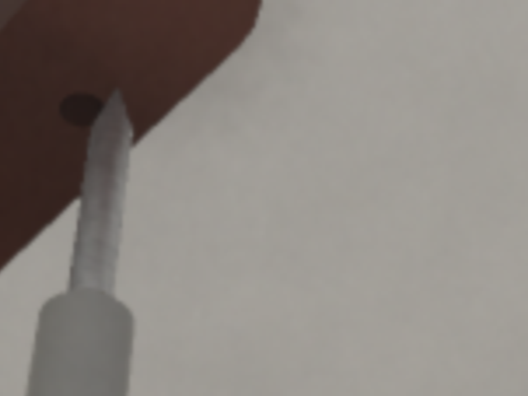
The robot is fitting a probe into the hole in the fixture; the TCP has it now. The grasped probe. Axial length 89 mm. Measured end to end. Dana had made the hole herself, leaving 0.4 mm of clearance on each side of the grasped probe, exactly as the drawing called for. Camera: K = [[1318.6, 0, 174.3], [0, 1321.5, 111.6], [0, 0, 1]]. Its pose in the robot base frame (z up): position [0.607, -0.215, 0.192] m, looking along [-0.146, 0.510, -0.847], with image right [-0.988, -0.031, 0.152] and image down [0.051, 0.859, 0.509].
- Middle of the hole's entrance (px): [82, 110]
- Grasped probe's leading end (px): [117, 91]
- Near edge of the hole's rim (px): [83, 92]
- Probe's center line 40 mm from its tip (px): [80, 371]
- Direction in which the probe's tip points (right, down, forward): [0.06, -0.68, 0.73]
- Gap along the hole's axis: 0.2 mm
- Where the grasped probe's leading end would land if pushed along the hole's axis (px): [117, 90]
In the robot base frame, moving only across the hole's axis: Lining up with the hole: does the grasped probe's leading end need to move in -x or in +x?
+x
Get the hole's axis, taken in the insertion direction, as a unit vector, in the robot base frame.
[-0.15, -0.21, -0.97]
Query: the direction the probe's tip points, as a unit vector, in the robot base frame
[-0.20, -0.21, -0.96]
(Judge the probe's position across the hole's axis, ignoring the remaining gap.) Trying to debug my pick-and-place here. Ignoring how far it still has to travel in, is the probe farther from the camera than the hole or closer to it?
Closer
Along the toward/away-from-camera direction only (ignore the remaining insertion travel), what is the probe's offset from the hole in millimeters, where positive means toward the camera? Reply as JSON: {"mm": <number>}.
{"mm": 3.6}
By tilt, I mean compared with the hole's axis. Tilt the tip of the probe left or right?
Left
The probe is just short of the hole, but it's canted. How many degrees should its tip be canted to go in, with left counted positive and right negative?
+3°
